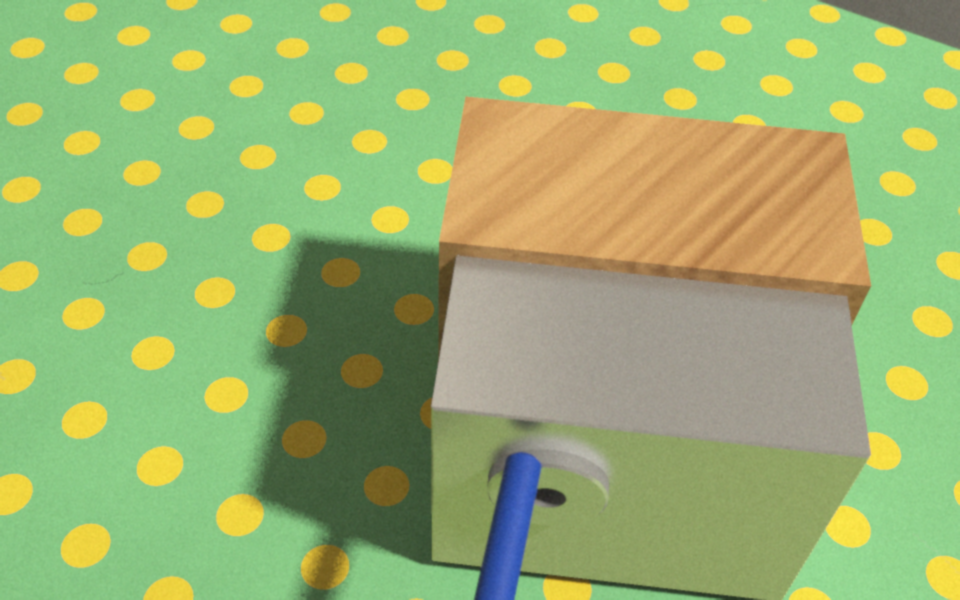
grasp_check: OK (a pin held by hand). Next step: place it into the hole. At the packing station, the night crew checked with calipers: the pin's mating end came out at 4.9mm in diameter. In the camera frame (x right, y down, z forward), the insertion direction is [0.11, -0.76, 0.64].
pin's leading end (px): [524, 459]
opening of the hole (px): [547, 497]
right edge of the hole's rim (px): [566, 499]
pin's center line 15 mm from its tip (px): [502, 560]
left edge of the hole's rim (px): [527, 496]
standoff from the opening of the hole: 0.3 mm
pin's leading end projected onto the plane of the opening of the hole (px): [524, 457]
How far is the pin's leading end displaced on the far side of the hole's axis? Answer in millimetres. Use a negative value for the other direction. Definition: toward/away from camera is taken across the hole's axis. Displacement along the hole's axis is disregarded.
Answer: -10.3
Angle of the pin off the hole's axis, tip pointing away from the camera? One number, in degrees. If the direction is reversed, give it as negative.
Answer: 0
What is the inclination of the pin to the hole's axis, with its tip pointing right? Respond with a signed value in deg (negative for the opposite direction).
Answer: +6
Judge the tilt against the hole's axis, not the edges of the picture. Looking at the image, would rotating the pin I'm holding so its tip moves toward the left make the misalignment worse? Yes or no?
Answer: No
